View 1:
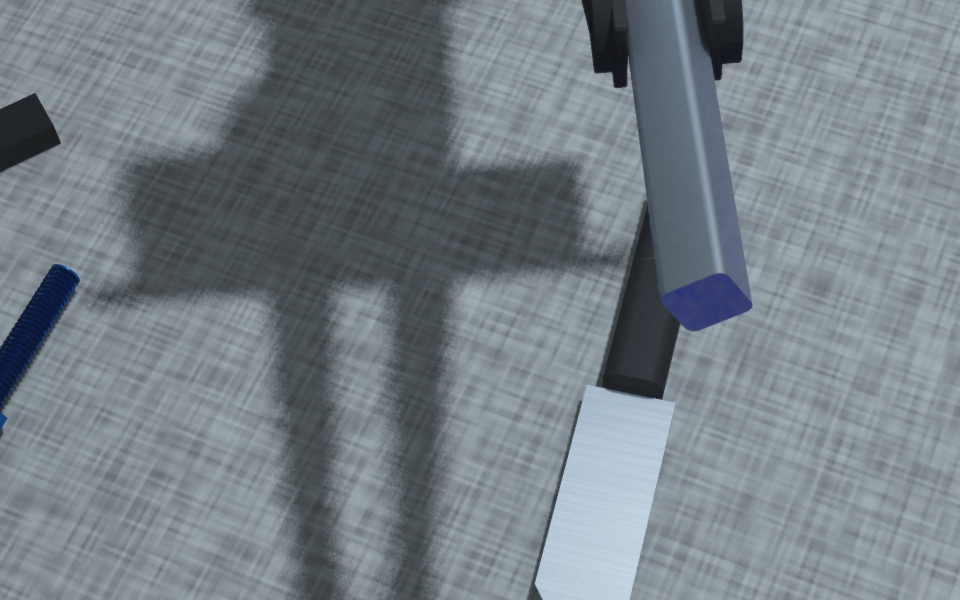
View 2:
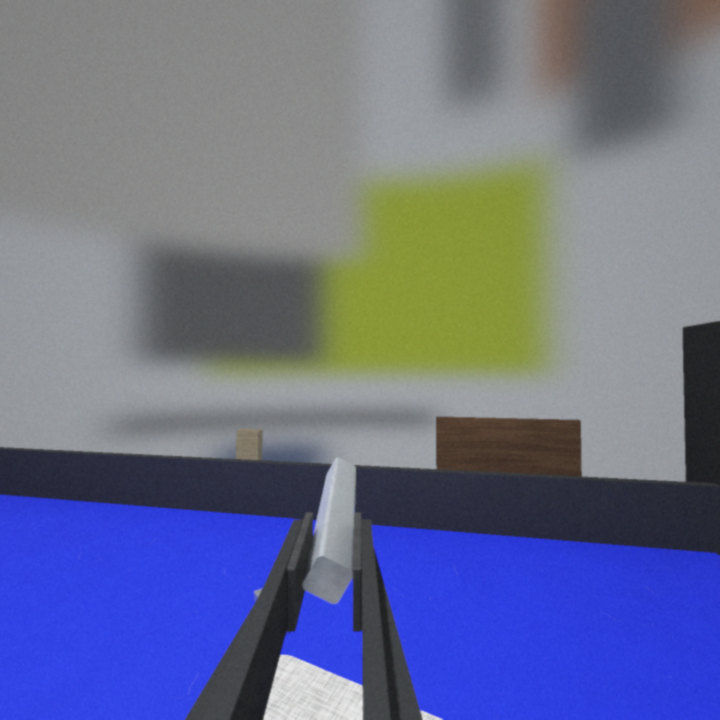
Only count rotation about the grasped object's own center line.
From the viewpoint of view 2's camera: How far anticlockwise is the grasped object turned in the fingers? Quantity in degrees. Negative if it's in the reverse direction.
-29

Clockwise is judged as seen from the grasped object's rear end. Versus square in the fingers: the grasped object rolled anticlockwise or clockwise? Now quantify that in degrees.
clockwise, 29°
